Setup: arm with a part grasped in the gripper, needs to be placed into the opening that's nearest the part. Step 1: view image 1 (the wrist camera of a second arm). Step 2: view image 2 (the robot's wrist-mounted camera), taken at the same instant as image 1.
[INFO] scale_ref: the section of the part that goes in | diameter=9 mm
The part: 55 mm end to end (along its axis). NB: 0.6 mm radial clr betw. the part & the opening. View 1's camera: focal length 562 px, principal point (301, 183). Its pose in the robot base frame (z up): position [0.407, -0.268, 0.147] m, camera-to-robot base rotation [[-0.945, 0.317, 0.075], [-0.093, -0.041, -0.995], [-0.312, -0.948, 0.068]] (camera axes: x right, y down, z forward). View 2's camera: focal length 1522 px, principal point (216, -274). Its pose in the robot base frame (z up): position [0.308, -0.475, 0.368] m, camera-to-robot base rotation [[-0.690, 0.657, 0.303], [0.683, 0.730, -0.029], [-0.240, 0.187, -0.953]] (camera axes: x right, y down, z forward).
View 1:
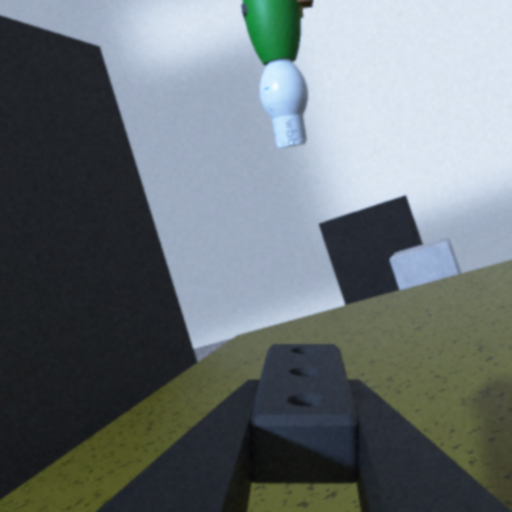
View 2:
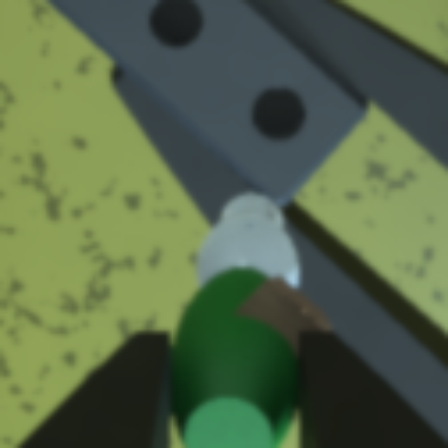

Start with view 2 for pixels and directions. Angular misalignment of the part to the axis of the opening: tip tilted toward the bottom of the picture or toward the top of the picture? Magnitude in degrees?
up, 8.3°
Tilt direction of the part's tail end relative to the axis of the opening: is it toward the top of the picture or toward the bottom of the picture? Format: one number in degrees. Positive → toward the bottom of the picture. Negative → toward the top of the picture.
8.3
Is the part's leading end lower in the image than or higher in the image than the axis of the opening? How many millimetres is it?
higher, 0.1 mm
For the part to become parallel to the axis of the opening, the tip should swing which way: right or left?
left
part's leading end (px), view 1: (292, 145)
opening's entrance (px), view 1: (305, 399)
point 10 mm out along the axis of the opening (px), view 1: (305, 362)
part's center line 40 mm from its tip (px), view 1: (271, 5)
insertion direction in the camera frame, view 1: [0.00, 1.00, -0.04]
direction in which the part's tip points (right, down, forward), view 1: [0.15, 0.99, 0.01]
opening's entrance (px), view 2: (278, 113)
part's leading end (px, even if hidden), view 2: (252, 220)
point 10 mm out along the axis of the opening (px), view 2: (280, 125)
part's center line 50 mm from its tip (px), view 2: (231, 414)
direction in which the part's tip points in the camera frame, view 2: [0.07, -0.12, 0.99]
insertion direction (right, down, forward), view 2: [0.01, 0.03, 1.00]
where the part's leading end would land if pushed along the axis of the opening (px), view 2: (248, 112)
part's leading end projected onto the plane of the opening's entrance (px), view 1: (292, 394)
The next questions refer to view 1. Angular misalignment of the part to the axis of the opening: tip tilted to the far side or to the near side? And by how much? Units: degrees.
far side, 2.9°
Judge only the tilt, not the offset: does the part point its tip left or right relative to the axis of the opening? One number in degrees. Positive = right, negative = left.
8.5
